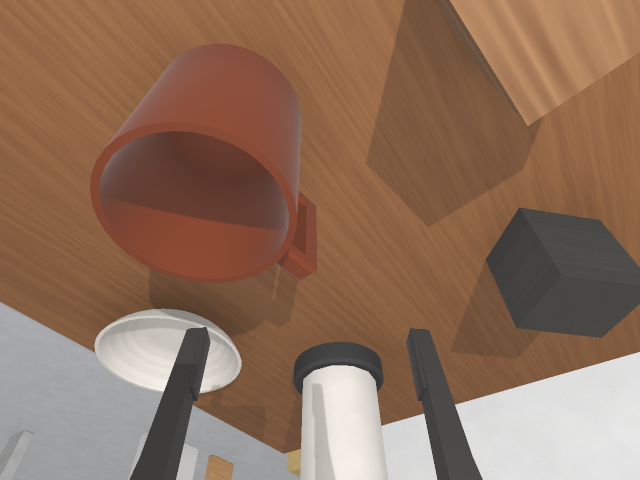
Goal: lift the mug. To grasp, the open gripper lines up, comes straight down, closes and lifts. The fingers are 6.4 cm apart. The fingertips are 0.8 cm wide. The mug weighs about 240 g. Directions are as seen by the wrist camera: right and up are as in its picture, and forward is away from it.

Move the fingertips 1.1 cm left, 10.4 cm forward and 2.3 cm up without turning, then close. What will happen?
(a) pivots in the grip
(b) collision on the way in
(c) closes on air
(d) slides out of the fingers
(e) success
d

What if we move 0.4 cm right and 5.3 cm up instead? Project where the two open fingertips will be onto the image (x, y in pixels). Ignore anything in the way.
[221, 169] and [420, 171]

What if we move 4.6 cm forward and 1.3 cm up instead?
[237, 279] and [385, 280]
